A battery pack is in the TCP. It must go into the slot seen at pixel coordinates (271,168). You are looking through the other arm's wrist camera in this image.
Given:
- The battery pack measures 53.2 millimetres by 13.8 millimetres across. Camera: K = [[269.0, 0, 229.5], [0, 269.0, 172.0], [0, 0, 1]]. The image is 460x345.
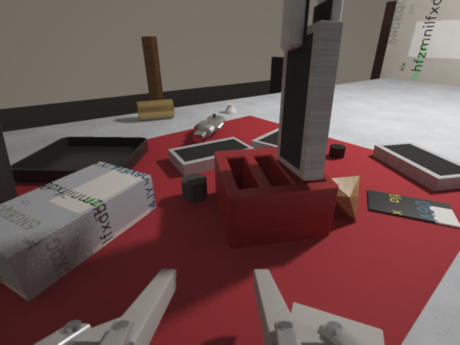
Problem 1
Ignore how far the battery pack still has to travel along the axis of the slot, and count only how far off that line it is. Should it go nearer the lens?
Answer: No
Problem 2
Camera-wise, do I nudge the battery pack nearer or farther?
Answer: farther
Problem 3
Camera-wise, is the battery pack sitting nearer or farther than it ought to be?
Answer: nearer
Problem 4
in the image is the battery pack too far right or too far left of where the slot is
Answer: too far right
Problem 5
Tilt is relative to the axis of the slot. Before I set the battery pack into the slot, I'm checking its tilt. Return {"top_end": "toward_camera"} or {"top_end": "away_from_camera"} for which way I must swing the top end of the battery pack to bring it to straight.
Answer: {"top_end": "toward_camera"}
